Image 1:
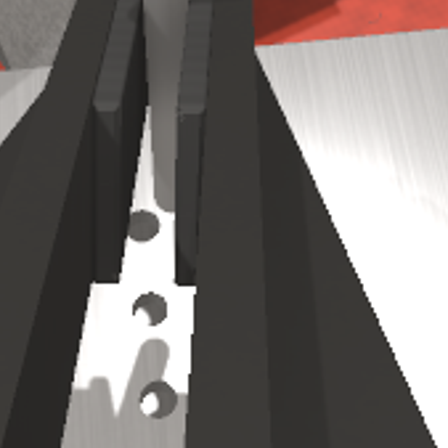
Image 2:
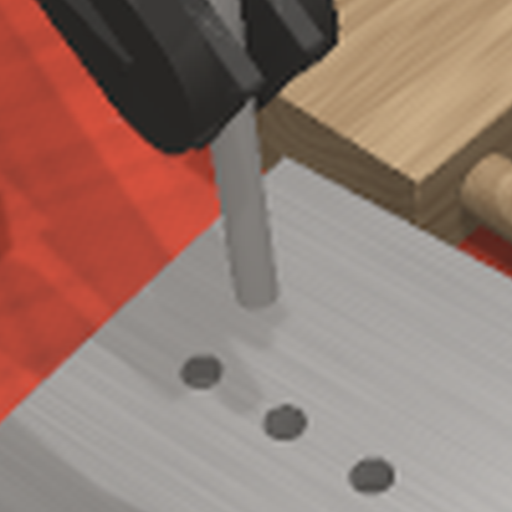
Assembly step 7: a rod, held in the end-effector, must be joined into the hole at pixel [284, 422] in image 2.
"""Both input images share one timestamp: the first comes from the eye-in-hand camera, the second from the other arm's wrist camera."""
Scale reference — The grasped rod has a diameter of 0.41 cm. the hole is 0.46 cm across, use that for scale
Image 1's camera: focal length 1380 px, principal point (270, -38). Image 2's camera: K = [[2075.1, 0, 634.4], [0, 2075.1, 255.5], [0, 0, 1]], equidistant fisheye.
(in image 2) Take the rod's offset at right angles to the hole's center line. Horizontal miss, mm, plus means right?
-0.7 mm

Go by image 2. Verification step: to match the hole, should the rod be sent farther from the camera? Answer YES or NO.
YES
